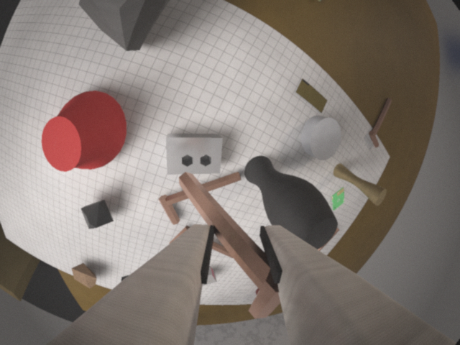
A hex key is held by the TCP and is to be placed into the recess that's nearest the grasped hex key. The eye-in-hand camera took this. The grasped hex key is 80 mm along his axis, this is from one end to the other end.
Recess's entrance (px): [187, 160]
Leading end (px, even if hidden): [185, 178]
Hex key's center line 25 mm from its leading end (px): [204, 202]
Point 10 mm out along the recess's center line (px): [187, 165]
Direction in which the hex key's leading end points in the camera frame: [-0.53, -0.45, 0.72]
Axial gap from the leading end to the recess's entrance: 38 mm
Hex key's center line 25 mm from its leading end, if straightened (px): [186, 201]
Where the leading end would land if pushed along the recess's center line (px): [184, 157]

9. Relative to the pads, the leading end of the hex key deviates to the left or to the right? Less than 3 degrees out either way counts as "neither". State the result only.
Left

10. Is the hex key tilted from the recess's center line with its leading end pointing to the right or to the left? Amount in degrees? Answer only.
Left, 19 degrees

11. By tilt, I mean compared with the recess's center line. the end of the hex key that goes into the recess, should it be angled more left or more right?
right

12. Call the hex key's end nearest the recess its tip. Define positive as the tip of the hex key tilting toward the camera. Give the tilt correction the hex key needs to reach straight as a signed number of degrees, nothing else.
-6
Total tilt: 20 degrees
